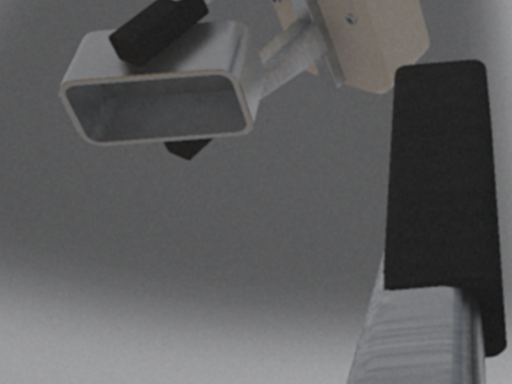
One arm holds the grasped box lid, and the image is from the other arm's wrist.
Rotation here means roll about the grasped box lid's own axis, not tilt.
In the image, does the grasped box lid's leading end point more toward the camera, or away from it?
toward
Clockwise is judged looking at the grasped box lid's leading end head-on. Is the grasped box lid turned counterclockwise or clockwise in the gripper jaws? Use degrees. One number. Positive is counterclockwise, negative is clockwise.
-6
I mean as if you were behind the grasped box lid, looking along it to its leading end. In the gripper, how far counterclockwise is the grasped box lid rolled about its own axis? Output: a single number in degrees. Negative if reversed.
6
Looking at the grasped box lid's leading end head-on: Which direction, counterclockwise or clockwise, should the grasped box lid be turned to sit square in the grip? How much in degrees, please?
6° counterclockwise
